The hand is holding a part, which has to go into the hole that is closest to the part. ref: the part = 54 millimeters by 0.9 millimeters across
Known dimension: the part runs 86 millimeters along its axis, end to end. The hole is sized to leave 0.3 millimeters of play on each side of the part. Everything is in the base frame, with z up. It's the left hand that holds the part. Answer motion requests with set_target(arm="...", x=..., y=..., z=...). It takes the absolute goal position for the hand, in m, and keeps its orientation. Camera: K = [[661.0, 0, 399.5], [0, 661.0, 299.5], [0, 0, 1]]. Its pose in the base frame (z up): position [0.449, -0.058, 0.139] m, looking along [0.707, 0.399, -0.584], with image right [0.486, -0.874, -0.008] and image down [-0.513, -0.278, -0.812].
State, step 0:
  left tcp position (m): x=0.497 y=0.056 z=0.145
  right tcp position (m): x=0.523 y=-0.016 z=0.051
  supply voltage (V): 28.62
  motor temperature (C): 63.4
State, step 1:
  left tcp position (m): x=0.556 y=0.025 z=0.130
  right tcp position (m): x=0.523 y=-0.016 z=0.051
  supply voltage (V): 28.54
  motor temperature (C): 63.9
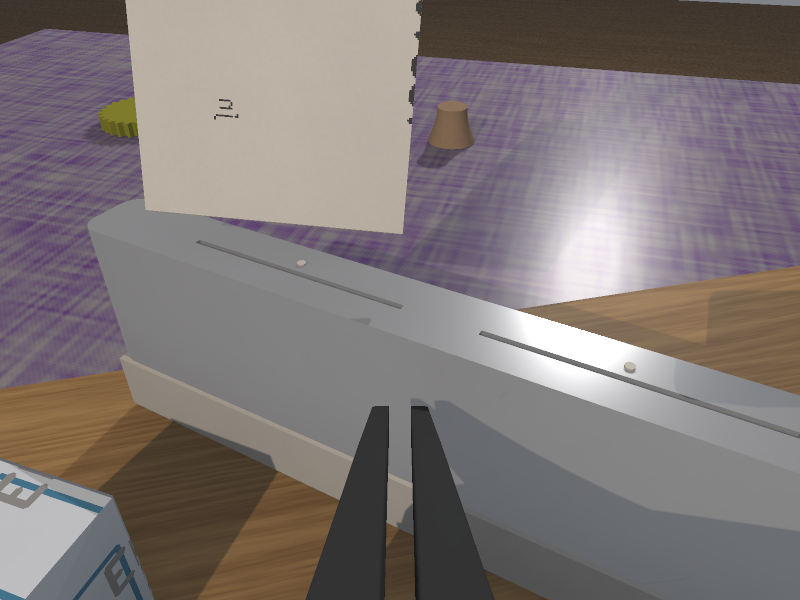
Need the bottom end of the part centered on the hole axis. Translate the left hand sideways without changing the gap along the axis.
set_target(arm="left", x=0.556, y=0.022, z=0.130)

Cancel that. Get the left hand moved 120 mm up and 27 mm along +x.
set_target(arm="left", x=0.583, y=0.025, z=0.250)
